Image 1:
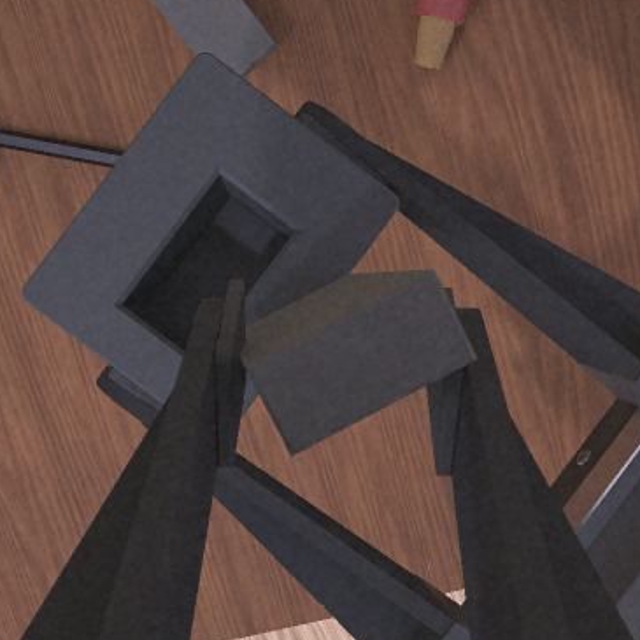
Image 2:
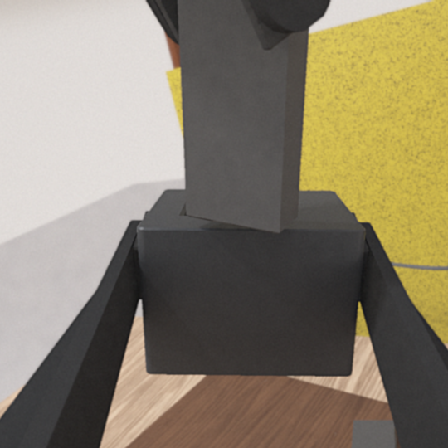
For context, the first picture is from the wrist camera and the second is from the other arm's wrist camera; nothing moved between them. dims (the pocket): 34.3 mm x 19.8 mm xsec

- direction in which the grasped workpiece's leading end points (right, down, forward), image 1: [-0.11, -0.09, 0.99]
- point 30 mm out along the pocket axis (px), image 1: (194, 254)
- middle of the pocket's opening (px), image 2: (239, 207)
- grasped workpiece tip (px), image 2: (241, 217)
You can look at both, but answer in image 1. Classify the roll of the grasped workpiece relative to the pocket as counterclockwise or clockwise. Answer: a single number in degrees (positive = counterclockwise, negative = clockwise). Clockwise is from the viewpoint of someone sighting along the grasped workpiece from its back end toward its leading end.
-26
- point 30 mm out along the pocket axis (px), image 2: (239, 112)
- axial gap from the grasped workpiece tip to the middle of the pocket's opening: 3 mm
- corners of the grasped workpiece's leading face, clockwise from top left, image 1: (233, 336), (347, 277), (373, 329), (260, 387)
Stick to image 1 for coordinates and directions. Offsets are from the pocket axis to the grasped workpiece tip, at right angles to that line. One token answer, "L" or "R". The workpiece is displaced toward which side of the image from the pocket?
R
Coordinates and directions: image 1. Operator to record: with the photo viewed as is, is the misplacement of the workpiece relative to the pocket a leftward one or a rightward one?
Rightward
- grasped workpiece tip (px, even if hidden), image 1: (304, 332)
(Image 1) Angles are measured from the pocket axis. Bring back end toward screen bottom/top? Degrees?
Toward screen top, 3°
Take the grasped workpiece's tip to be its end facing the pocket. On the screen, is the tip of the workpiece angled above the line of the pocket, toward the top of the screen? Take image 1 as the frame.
Yes
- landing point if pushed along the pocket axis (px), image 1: (303, 332)
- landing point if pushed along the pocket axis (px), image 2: (241, 228)
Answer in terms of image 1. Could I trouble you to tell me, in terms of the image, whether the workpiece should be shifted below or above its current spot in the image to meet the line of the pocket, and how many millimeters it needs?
Above, 14 mm
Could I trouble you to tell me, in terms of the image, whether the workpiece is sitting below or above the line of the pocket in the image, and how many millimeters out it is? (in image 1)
Below, 14 mm
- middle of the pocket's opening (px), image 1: (208, 267)
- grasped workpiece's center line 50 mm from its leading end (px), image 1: (333, 348)
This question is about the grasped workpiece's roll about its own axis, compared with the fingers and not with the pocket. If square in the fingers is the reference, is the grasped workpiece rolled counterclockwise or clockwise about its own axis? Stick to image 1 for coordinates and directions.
counterclockwise
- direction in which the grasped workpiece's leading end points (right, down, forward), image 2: [-0.01, 0.91, 0.42]
